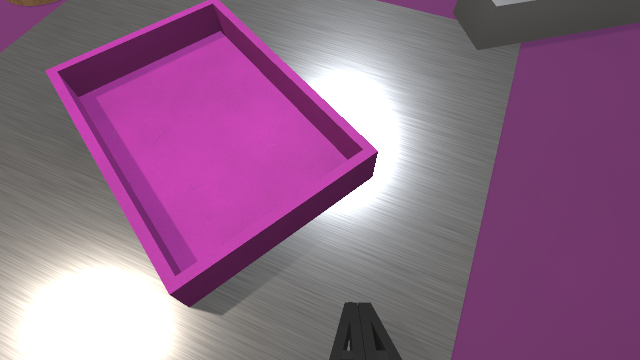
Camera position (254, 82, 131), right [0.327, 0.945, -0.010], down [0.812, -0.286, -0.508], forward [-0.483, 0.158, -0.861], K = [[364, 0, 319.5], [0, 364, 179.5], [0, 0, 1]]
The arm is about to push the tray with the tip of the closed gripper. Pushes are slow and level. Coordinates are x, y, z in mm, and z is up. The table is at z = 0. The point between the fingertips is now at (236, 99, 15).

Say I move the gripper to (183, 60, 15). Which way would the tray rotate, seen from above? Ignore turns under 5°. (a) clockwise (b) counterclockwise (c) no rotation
a
